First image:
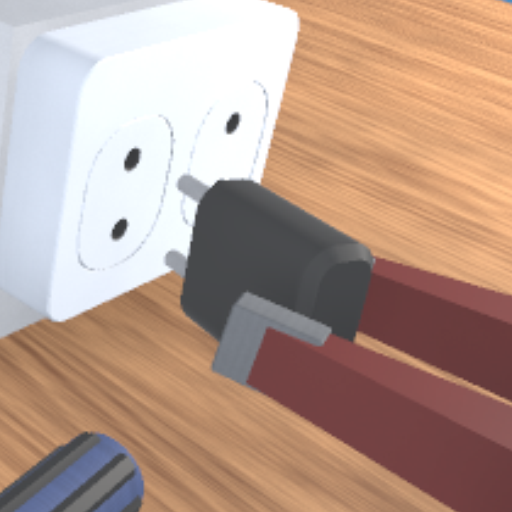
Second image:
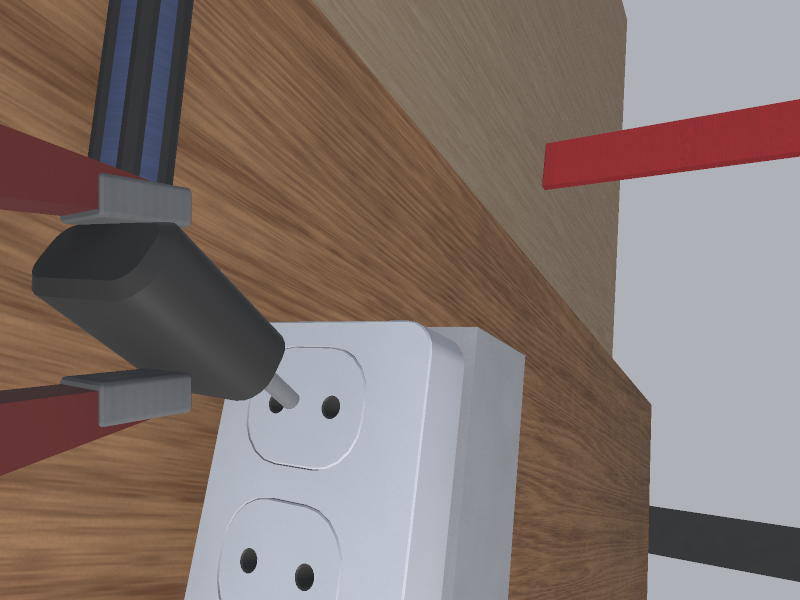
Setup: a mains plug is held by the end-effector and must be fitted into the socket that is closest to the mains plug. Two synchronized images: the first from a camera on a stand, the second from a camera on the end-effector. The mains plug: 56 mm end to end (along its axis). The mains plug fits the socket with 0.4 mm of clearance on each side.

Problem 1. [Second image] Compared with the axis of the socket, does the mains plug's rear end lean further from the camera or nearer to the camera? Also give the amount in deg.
Nearer, 4°

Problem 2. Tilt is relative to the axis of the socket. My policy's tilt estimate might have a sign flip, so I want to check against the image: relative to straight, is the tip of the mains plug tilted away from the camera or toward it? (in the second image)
The tip is tilted away from the camera.

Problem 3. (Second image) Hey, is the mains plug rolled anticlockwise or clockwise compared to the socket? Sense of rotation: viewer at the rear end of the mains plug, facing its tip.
Clockwise

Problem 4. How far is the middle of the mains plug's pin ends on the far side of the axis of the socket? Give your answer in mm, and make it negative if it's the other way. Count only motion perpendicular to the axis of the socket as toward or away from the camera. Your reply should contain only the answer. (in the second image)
0

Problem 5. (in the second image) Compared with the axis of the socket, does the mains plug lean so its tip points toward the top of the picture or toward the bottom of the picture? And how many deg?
Down, 20°

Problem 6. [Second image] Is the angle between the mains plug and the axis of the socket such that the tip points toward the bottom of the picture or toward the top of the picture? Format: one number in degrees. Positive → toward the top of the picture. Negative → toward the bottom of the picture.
-20
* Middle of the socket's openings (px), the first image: (125, 195)
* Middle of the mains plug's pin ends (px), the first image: (177, 220)
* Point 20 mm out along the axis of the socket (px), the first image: (191, 228)
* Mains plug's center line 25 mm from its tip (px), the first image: (240, 264)
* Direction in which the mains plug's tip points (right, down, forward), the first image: [-0.41, -0.45, 0.80]
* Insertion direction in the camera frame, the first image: [-0.68, -0.45, 0.58]
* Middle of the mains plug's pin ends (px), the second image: (262, 396)
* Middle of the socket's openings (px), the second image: (303, 404)
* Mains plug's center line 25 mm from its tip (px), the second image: (199, 342)
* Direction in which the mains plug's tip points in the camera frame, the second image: [0.36, 0.59, 0.72]
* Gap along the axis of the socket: 16 mm
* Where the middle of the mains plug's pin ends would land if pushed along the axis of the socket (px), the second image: (303, 405)
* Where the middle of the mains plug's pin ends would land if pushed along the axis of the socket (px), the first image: (126, 194)

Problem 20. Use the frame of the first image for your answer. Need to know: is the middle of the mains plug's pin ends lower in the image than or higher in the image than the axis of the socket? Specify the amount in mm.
0 mm

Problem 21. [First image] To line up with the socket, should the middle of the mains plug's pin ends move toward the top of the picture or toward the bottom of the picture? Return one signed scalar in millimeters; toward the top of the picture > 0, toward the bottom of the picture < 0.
0

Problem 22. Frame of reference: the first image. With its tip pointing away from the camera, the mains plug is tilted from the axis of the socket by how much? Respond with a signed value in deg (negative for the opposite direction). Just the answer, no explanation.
20

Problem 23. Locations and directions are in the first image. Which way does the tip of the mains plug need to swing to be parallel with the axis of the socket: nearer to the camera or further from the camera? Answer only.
Nearer
